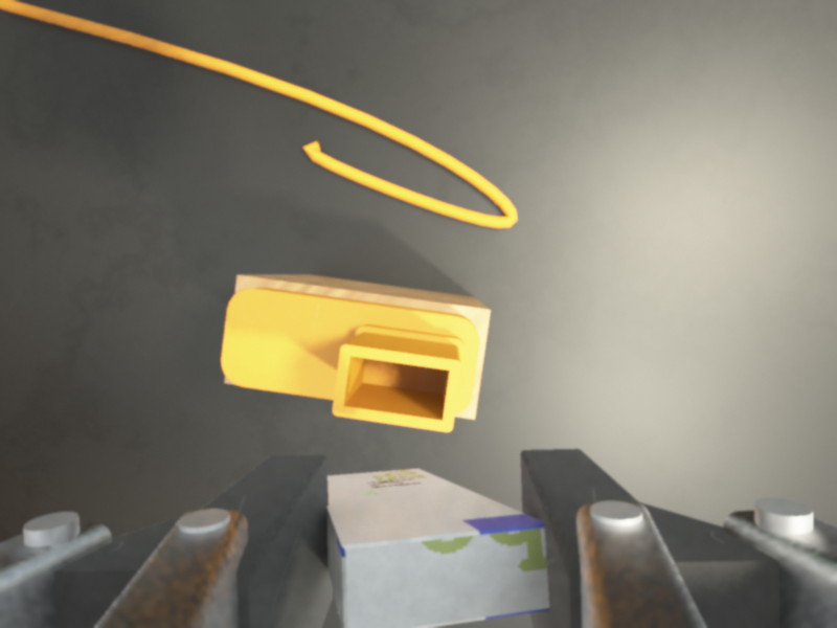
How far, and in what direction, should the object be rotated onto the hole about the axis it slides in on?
10 degrees clockwise
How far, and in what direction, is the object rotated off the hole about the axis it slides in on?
10 degrees counterclockwise
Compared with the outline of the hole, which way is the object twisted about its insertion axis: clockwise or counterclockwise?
It's twisted counterclockwise.
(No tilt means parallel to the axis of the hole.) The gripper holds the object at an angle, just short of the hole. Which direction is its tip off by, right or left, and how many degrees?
Left, 15 degrees
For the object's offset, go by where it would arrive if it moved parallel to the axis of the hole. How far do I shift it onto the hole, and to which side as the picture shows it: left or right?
2.9 mm to the right
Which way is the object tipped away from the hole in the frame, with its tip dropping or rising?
dropping
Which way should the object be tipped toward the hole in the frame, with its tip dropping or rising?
rising
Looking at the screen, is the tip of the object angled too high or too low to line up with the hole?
Too low
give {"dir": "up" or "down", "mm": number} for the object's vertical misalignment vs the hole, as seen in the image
{"dir": "down", "mm": 16.3}
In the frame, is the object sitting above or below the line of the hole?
Below
